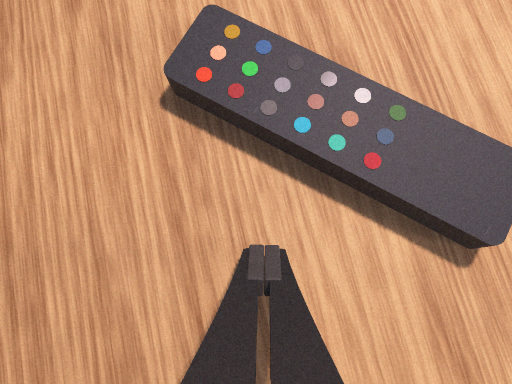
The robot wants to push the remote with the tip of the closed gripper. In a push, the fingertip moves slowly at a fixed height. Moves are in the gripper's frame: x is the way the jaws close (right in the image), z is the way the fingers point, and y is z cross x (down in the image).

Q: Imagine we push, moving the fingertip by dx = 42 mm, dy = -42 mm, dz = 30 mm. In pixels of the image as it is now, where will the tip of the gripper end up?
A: [360, 136]

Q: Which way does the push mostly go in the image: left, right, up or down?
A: up

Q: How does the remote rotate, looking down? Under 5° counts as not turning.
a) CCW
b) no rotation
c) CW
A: a

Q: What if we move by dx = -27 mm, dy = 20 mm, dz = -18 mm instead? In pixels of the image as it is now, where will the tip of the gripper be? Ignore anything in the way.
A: [194, 319]
